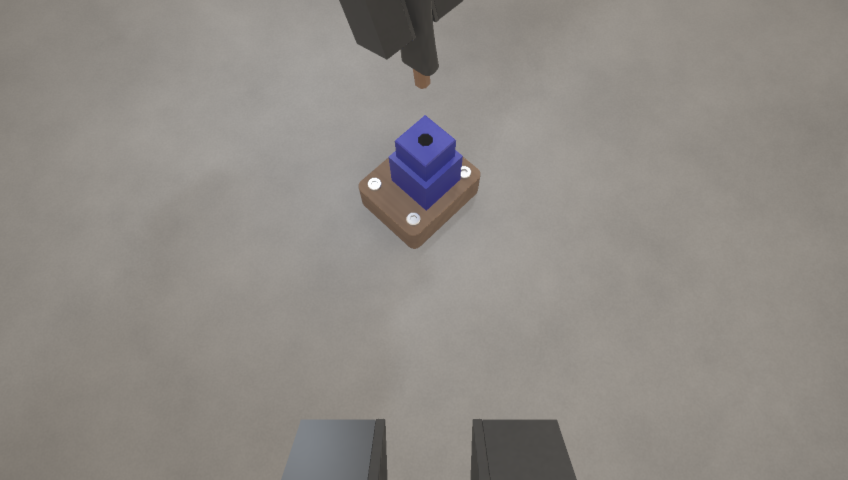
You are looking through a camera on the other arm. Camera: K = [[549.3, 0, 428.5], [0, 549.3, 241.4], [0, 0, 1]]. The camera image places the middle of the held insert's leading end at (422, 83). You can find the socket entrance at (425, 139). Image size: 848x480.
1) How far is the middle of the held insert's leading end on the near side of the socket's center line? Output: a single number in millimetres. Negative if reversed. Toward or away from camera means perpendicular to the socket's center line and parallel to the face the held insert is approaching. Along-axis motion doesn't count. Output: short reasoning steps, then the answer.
Lower end at (422, 83), socket at (425, 139)
Gap along the axis ≈ 28.7 mm
Pushed straight in, it lands at (423, 137)
Its miss has a component of 2.0 px to the far side
Scale that way ≈ 2.48 px/mm
Offset = 2.0 / 2.48 = 0.8 mm
So: -0.8
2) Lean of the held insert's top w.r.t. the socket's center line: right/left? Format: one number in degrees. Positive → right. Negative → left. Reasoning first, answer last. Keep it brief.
Lower end at (422, 83)
30 mm back along its center line: (413, 7)
If it were straight, that would be at (421, 3)
The difference has a component of 8.3 px left
At about 4.1 px/mm, that's 8.3 / 4.1 = 2.0 mm
Its top leans asin(2.0 / 30) = 4° that way, so its lower end points right
So: -4
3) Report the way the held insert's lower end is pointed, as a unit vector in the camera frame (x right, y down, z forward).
[0.07, 0.35, 0.93]
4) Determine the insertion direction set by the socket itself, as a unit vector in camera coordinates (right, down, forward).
[0.00, 0.39, 0.92]
